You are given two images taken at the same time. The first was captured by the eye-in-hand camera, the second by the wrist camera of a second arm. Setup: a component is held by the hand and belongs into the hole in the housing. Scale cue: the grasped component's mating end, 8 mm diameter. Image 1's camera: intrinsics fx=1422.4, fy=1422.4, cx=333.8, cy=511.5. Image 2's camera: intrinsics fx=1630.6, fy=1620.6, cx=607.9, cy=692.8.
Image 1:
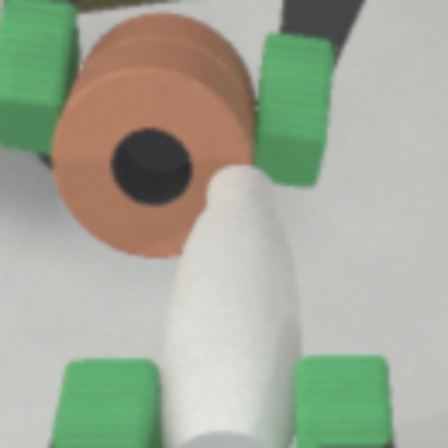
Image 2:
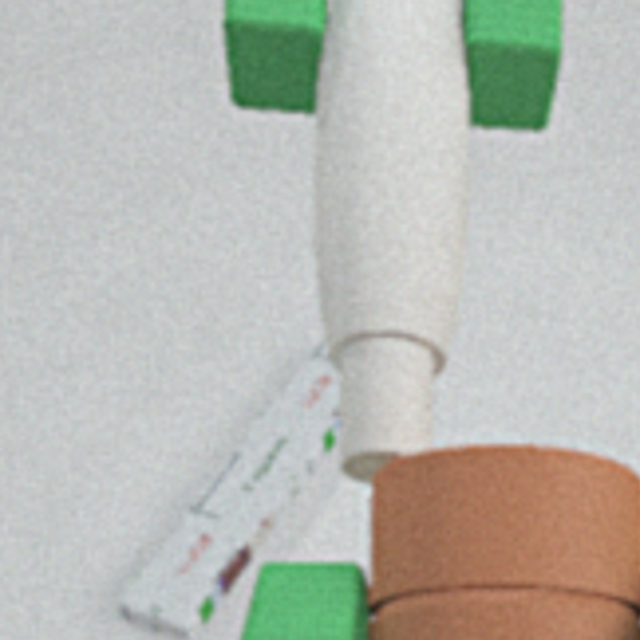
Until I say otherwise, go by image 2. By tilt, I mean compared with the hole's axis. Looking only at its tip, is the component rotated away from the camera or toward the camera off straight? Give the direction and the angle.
Toward the camera, 7.3°
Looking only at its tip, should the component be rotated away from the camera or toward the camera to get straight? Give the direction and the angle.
Away from the camera, 7.3°
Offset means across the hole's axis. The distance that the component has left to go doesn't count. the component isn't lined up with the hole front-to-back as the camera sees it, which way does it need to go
forward, toward the camera
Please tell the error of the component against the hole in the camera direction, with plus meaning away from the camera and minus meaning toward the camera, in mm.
+2.2 mm
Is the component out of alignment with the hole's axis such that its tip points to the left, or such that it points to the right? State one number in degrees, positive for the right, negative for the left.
0.2
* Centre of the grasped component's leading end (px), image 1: [241, 194]
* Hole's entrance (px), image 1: [151, 167]
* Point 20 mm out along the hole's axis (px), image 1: [135, 237]
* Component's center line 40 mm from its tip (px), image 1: [229, 402]
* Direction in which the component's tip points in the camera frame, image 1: [-0.02, -0.67, 0.75]
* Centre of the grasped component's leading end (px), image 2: [385, 469]
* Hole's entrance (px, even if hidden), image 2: [509, 482]
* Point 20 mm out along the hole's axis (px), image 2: [511, 259]
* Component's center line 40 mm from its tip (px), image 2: [394, 69]
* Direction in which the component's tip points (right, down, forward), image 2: [0.02, 0.96, -0.27]
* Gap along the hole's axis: 1.5 mm
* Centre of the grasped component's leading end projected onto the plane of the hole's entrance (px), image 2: [384, 486]
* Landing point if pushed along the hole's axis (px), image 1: [242, 189]
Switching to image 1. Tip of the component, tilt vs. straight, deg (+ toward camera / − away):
7.2°
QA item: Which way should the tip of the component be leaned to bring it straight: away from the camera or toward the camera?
The tip should be leaned 7.2° away from the camera.
